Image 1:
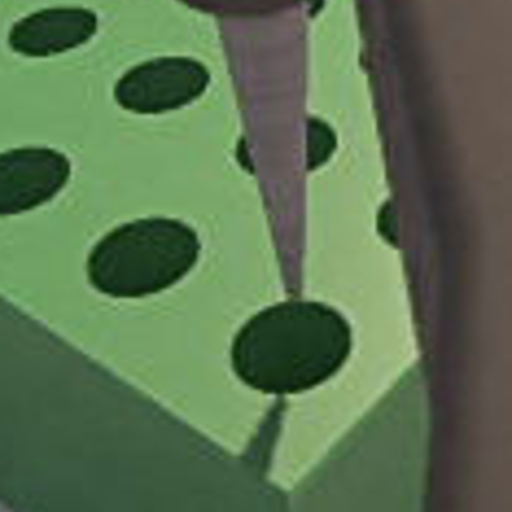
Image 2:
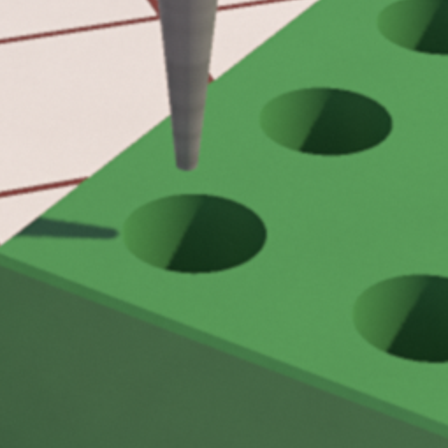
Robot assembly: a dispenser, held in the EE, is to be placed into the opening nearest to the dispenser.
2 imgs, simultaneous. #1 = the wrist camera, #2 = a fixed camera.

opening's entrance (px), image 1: (291, 345)
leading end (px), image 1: (295, 295)
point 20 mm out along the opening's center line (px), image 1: (275, 217)
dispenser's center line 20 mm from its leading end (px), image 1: (279, 160)
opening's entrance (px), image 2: (194, 232)
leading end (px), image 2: (186, 165)
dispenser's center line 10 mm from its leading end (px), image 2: (187, 75)
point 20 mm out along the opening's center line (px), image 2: (196, 58)
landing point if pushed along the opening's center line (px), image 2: (186, 240)
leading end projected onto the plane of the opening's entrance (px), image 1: (302, 351)
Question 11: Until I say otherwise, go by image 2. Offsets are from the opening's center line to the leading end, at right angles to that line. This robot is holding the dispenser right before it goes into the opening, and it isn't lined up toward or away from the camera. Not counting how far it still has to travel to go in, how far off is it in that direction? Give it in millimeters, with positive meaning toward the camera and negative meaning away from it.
+2 mm
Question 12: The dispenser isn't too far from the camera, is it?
No, it isn't.
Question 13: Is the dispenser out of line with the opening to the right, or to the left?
left
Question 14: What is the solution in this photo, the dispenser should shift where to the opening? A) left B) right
B
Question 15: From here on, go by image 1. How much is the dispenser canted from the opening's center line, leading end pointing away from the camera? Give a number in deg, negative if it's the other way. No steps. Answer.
0
